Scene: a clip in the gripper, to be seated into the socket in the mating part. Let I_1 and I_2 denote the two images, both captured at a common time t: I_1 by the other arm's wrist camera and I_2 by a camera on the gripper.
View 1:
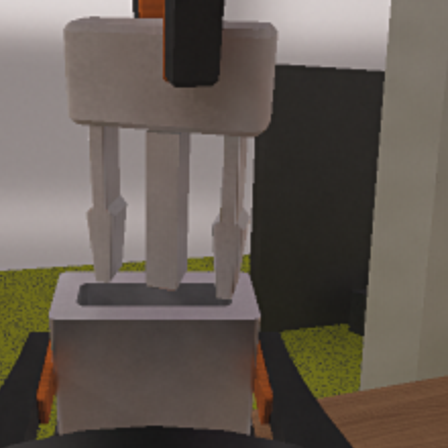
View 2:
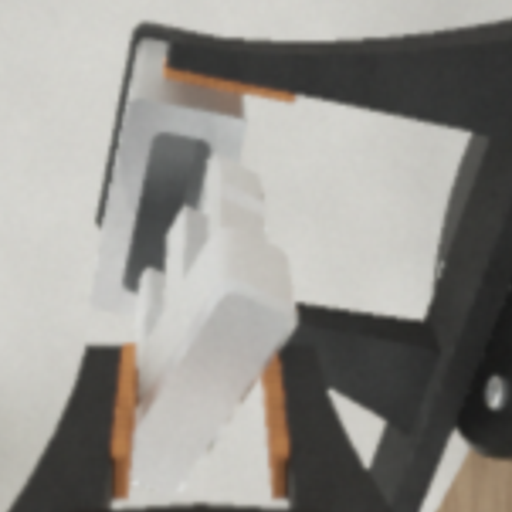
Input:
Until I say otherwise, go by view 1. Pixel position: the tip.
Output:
(166,280)
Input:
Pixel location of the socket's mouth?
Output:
(154,294)
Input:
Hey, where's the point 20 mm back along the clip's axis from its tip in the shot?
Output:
(168,167)
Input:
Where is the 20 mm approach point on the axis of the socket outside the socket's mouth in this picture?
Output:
(154,188)
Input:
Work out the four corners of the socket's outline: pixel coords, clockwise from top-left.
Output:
(80,282), (228,282), (233,306), (75,306)
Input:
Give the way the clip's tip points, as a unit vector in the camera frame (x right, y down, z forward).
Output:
[0.00, 0.89, 0.46]
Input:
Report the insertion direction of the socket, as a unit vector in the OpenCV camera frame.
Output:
[0.00, 0.89, 0.46]
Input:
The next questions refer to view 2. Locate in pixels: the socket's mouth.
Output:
(165,218)
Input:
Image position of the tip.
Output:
(198,228)
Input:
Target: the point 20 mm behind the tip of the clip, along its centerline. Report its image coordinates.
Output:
(198,300)
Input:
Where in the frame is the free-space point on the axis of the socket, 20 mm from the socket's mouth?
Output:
(160,286)
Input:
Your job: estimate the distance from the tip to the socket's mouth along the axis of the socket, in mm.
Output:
5.3
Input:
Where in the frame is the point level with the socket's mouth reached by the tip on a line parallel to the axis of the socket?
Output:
(198,212)
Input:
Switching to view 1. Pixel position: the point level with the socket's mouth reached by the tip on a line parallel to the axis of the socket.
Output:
(166,307)
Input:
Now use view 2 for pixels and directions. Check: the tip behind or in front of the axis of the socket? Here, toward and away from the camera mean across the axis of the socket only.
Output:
in front
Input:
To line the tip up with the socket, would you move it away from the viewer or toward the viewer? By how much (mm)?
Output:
1.3 mm away
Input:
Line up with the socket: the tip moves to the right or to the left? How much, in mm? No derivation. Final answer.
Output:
5.0 mm left
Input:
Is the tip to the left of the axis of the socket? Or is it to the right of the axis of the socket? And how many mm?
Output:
5.0 mm right
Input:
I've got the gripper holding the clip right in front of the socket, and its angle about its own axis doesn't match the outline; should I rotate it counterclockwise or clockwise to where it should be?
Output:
Rotate it 16.0° counterclockwise.
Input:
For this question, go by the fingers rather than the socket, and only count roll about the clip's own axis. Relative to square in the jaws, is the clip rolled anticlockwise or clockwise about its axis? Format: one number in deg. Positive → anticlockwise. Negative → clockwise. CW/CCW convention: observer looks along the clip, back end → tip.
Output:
-28.3
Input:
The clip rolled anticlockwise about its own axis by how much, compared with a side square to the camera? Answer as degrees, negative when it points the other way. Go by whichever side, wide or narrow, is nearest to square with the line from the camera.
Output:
-28.2
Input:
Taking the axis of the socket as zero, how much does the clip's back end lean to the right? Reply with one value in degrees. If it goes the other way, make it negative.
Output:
0.0
